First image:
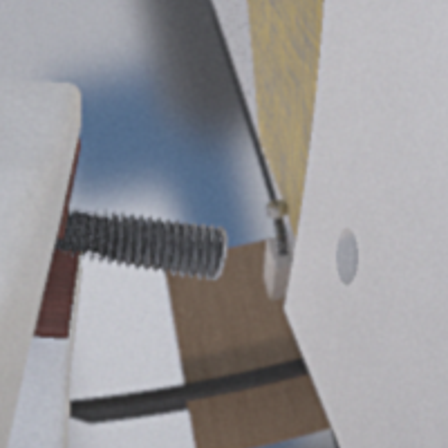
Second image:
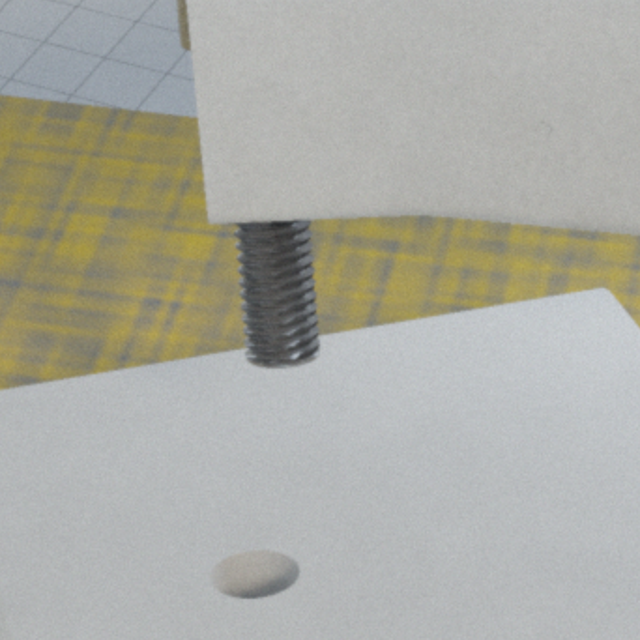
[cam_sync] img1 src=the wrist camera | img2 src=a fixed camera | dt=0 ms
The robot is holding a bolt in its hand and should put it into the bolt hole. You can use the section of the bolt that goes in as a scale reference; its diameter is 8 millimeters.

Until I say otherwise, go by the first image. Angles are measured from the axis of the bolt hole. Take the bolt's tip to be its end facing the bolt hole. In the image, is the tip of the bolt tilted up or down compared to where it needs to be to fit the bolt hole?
down
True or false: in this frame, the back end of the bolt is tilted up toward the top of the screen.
True
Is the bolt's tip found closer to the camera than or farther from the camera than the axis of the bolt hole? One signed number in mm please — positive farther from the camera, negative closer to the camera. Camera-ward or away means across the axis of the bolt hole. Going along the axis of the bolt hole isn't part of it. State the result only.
-7.2
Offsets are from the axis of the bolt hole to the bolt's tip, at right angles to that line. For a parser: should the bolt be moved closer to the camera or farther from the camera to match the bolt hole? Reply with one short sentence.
It should be moved farther from the camera.
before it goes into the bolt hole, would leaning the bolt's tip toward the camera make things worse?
no
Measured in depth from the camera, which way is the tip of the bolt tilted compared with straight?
Away from the camera
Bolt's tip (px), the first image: (219, 253)
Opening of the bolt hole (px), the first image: (346, 256)
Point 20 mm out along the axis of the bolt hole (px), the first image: (226, 259)
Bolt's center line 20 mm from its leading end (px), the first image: (79, 232)
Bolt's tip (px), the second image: (283, 357)
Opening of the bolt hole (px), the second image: (254, 574)
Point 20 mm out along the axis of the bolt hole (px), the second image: (238, 406)
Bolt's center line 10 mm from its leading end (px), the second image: (275, 263)
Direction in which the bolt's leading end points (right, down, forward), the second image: [0.08, 0.94, 0.34]
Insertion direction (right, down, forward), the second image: [0.08, 0.87, 0.49]
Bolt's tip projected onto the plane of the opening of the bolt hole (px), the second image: (299, 543)
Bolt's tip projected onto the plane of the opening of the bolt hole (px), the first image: (364, 249)
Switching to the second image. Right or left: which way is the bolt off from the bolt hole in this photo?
It's off to the right.
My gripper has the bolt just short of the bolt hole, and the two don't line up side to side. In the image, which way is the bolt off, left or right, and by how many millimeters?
Right, 5.0 mm
